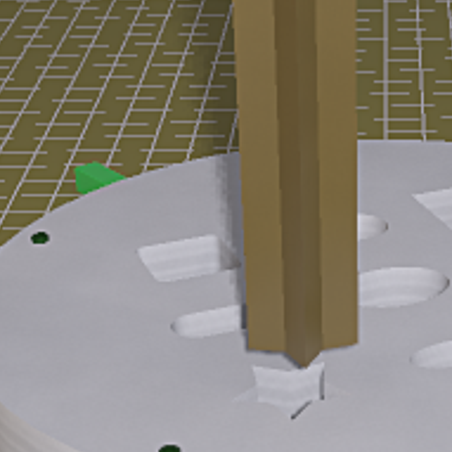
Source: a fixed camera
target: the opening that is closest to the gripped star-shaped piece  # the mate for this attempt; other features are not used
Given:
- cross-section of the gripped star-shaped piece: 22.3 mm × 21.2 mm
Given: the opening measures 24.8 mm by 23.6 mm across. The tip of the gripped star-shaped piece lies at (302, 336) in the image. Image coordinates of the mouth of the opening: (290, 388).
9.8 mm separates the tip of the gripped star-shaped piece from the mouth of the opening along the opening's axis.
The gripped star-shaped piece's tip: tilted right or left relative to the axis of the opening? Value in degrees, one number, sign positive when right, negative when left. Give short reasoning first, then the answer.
Tip at (302, 336)
50 mm back along its center line: (296, 117)
If it were straight, that would be at (294, 106)
The difference has a component of 1.9 px right
At about 5.23 px/mm, that's 1.9 / 5.23 = 0.4 mm
Its top leans asin(0.4 / 50) = 0° that way
Answer: 0
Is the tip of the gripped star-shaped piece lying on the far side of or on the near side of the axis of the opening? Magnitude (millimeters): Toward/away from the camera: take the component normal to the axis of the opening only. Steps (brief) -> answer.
Tip at (302, 336), opening at (290, 388)
Gap along the axis ≈ 9.8 mm
Pushed straight in, it lands at (304, 378)
Its miss has a component of 8.7 px to the far side
Scale that way ≈ 2.34 px/mm
Offset = 8.7 / 2.34 = 3.7 mm
Answer: 3.7 mm to the far side
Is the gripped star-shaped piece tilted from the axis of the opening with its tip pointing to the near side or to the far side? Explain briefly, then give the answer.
If it were straight, the gripped star-shaped piece would be seen about 63° from end-on
It's seen about 57° from end-on
Its top leans 63 - 57 = 6° to the near side, so its tip points to the far side
Answer: far side
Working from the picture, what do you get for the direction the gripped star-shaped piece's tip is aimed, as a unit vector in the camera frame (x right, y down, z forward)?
[0.04, 0.86, 0.51]
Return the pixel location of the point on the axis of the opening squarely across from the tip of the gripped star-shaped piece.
(288, 345)
